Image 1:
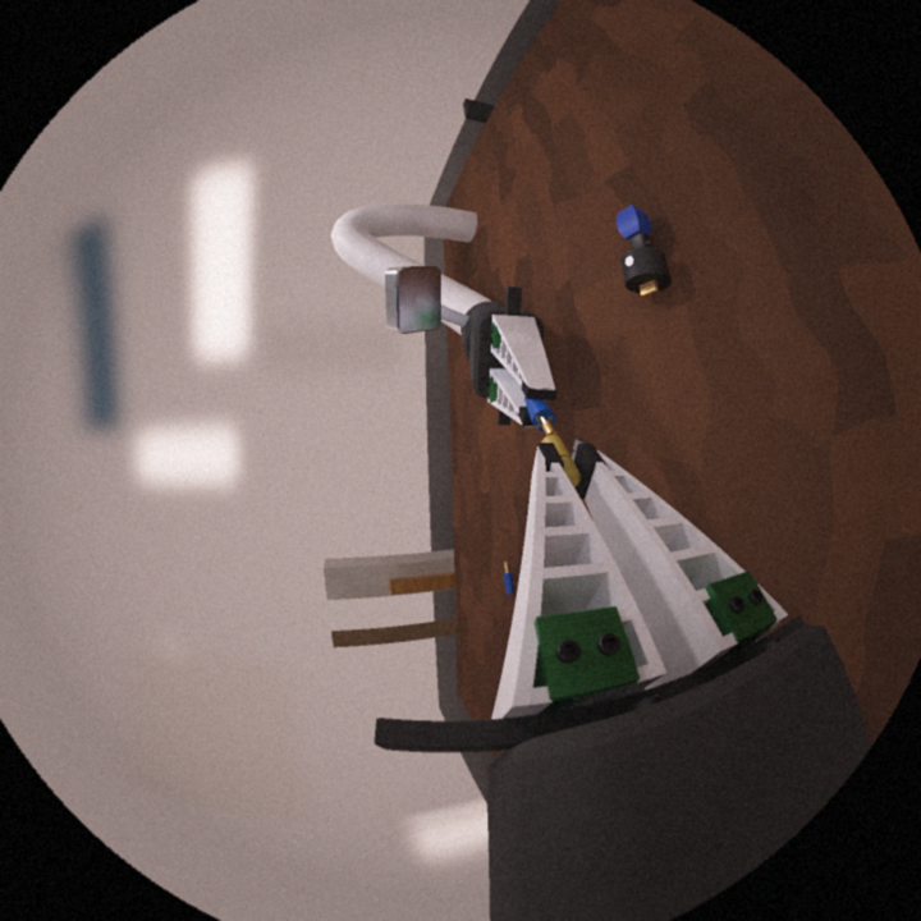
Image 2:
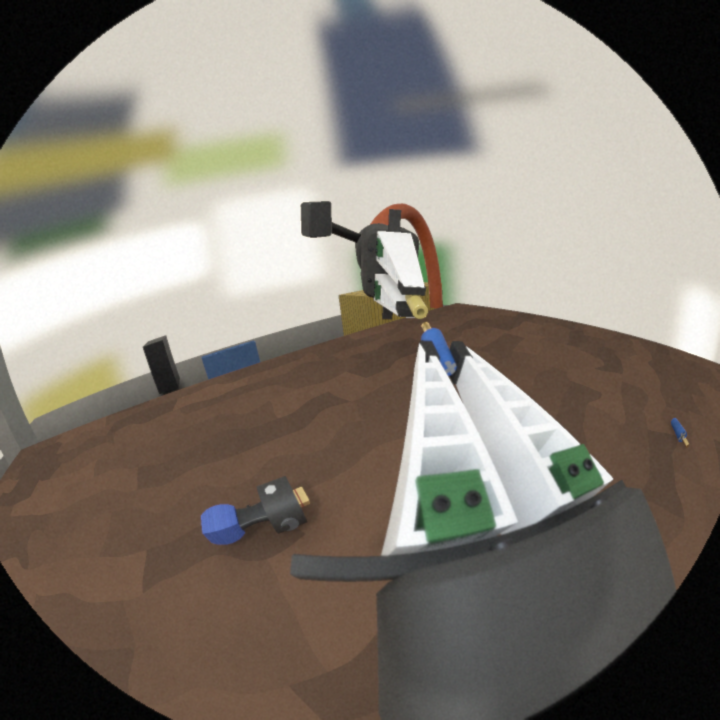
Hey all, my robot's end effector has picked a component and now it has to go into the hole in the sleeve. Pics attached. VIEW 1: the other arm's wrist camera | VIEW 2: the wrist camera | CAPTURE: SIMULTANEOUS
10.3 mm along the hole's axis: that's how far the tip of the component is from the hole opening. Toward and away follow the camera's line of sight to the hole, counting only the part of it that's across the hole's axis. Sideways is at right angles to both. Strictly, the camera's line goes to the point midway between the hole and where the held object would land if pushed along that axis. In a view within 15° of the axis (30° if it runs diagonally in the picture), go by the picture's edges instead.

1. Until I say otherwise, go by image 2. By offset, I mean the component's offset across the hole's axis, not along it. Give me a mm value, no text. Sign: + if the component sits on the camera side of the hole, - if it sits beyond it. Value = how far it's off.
-3.9
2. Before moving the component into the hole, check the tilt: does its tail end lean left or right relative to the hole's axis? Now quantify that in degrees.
0°
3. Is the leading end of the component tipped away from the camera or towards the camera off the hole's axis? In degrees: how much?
0°
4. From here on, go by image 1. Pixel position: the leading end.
[552, 434]
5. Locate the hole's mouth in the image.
[550, 444]
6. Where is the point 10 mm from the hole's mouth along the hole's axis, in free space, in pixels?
[545, 433]
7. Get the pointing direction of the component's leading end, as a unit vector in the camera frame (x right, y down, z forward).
[0.00, 0.55, -0.83]
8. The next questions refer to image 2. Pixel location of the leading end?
[425, 325]
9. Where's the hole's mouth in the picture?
[420, 312]
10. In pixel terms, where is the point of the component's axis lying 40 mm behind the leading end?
[445, 364]
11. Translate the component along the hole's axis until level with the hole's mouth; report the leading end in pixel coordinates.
[421, 317]
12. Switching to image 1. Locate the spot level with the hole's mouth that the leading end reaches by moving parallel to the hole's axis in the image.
[558, 446]
